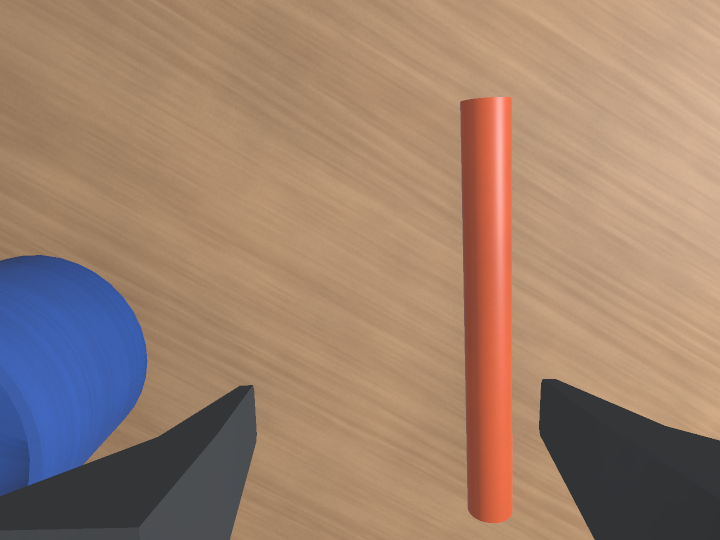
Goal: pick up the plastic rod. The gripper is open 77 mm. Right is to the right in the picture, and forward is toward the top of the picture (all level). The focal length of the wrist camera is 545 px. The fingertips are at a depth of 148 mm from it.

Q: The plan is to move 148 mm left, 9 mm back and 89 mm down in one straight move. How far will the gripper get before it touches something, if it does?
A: About 60 mm

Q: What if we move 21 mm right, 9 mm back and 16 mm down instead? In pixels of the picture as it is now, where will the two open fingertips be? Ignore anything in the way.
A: (334, 413) and (588, 408)

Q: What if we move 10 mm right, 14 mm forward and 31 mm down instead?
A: (302, 327) and (541, 322)

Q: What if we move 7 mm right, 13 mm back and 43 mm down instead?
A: (299, 392) and (518, 388)

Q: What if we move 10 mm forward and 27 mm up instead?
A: (229, 422) and (581, 414)
